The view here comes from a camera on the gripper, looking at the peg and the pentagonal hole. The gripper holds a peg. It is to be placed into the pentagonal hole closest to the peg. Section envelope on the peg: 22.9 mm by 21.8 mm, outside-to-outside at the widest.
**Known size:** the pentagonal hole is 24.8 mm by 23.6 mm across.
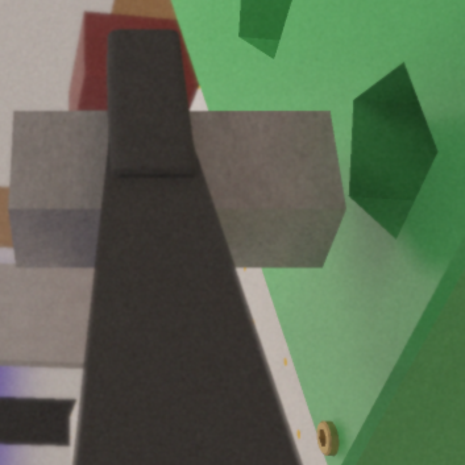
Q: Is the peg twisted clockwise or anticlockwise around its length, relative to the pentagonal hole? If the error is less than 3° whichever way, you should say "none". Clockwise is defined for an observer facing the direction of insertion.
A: Clockwise

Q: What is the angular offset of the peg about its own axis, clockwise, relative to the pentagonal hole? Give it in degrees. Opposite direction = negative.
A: 12

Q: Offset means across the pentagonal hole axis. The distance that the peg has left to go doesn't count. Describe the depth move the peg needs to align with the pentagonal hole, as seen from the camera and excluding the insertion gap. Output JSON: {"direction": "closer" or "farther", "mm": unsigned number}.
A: {"direction": "closer", "mm": 3}

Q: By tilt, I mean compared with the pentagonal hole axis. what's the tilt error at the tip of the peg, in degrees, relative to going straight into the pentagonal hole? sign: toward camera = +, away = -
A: +7°

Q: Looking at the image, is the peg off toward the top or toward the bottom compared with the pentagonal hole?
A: It's off toward the bottom of the image.

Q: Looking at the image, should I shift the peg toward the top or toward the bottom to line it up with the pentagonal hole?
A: Shift it toward the top of the image.

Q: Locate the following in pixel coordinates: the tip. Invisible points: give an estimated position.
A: (318, 183)

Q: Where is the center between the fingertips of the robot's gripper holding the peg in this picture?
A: (137, 127)

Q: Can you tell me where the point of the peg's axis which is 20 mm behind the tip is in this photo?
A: (181, 183)

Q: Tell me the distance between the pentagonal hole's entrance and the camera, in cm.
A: 11.6 cm

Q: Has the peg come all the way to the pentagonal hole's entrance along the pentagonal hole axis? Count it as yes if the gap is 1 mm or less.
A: No

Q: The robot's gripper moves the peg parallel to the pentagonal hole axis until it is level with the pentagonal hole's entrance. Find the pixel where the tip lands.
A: (374, 187)

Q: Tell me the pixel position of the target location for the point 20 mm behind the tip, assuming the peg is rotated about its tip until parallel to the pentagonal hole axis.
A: (184, 173)
